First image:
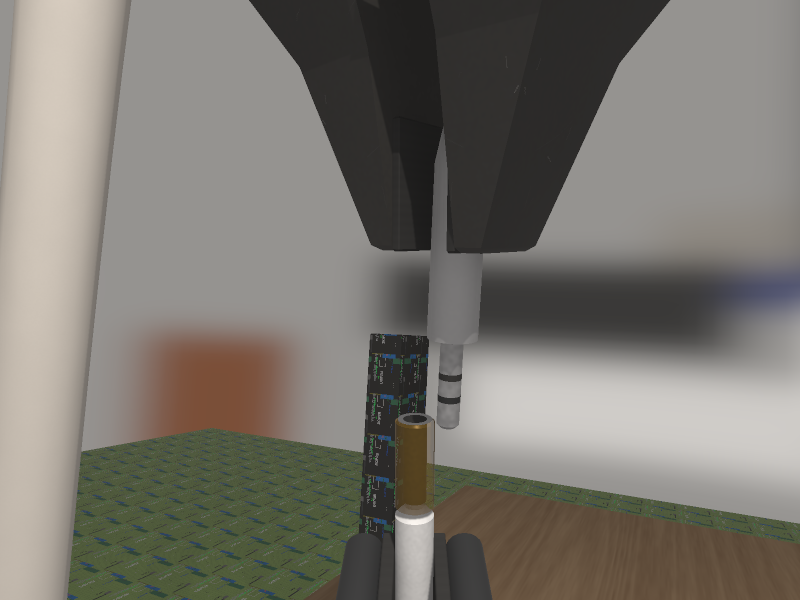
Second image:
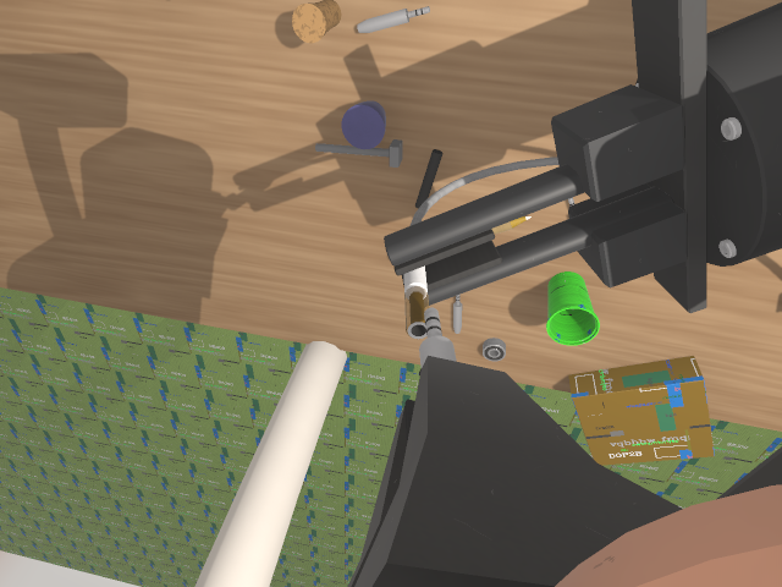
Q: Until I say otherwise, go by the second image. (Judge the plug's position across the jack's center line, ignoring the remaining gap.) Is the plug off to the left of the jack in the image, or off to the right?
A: It's off to the right.
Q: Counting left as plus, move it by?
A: 3.5 mm
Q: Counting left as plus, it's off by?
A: -3.5 mm
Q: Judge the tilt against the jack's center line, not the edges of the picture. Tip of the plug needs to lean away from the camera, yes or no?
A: No
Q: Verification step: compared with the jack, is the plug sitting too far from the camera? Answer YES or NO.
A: NO
